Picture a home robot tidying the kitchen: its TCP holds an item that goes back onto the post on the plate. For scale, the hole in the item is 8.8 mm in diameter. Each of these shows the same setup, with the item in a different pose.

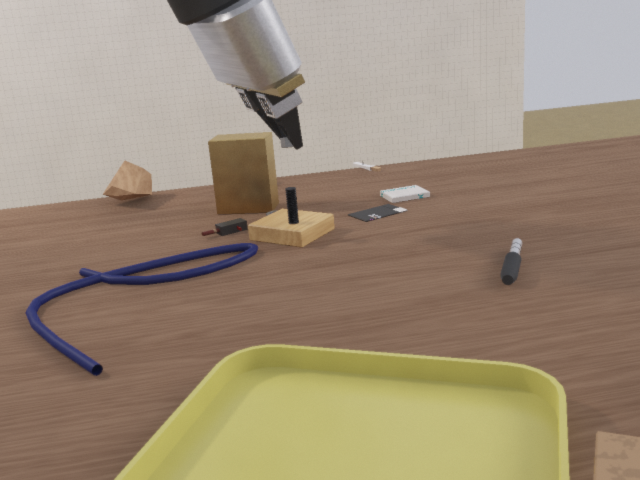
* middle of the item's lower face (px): (291,146)
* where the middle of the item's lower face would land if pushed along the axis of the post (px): (295,187)
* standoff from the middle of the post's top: 29 mm

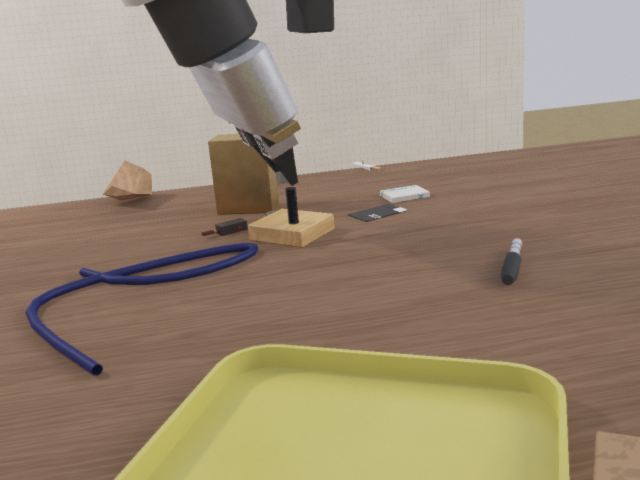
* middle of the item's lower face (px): (286,181)
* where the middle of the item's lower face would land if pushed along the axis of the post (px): (287,187)
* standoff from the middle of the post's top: 4 mm
